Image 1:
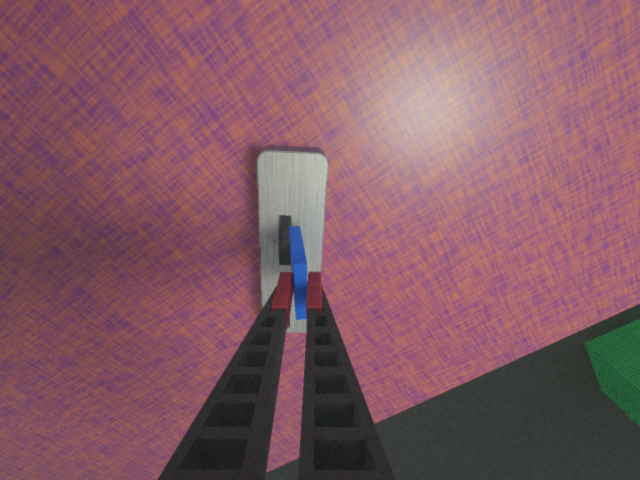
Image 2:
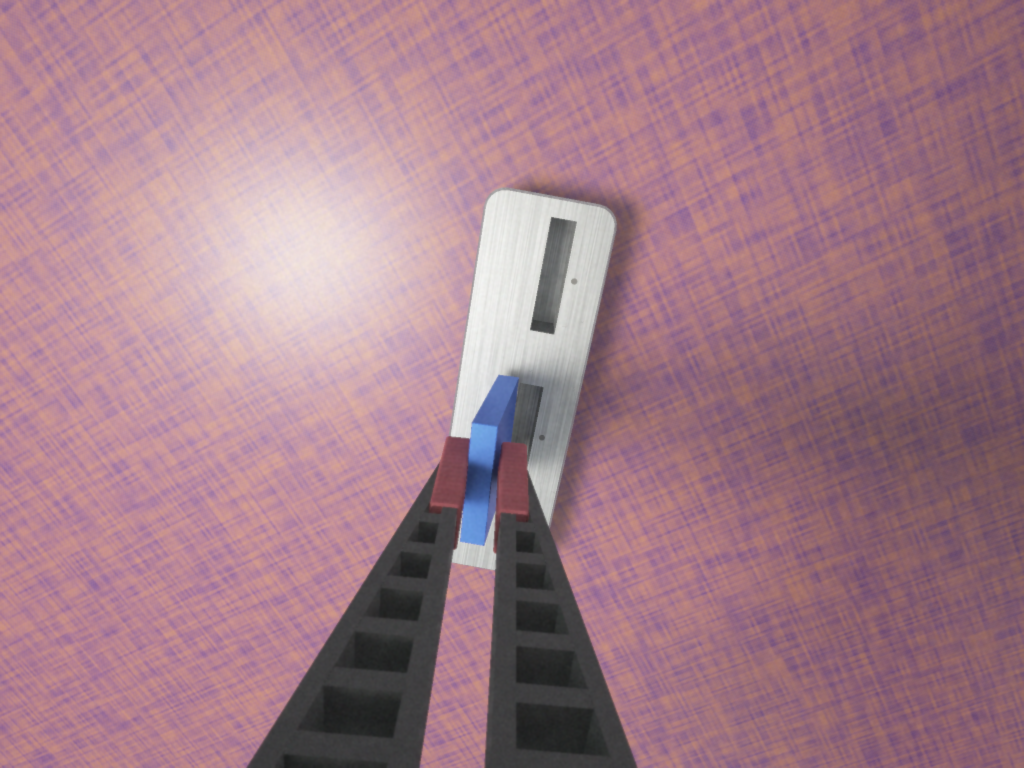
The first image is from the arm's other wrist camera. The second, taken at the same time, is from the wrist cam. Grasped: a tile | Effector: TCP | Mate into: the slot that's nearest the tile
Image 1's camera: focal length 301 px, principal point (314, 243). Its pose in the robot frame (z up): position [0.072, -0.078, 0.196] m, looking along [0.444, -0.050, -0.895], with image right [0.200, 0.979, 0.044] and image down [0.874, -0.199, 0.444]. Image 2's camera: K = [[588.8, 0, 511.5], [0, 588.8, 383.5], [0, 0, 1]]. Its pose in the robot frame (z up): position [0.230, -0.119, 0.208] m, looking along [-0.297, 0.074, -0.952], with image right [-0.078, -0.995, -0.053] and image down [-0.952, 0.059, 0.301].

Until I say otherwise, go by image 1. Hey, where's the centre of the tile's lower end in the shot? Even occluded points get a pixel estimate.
(295, 250)

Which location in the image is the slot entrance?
(284, 241)

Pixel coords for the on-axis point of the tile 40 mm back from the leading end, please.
(300, 287)

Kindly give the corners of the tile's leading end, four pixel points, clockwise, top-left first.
(289, 226), (299, 225), (301, 273), (291, 274)

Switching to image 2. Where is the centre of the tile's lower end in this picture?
(503, 425)

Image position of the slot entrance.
(522, 433)

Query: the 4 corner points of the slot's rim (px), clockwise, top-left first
(519, 382), (543, 387), (524, 482), (501, 478)

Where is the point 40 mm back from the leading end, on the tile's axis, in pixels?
(481, 477)

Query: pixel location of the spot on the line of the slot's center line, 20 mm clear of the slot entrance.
(519, 458)

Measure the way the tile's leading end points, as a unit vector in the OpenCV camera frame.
[0.13, -0.28, 0.95]

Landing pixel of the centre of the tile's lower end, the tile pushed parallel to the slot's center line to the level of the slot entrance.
(504, 419)

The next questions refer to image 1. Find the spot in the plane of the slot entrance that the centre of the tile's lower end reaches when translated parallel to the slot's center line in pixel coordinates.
(295, 247)

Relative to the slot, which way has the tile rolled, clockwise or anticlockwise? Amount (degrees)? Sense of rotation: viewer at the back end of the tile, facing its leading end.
anticlockwise, 4°

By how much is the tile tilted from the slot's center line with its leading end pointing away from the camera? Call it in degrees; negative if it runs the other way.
0

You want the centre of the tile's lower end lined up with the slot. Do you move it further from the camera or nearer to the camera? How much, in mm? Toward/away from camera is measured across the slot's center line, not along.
nearer, 4 mm

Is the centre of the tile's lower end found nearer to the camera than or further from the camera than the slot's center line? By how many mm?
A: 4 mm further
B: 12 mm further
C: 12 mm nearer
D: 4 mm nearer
A
